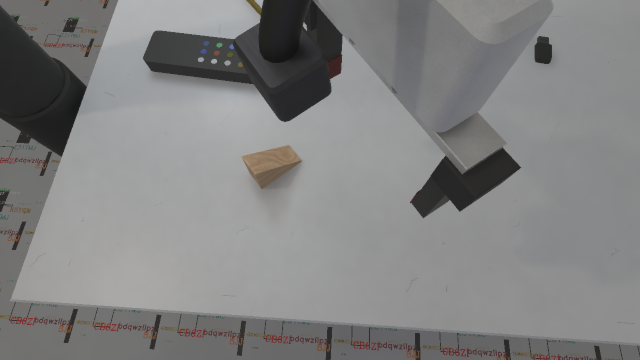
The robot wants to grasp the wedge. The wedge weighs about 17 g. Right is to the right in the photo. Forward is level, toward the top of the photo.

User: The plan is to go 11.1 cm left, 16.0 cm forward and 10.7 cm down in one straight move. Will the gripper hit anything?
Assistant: No
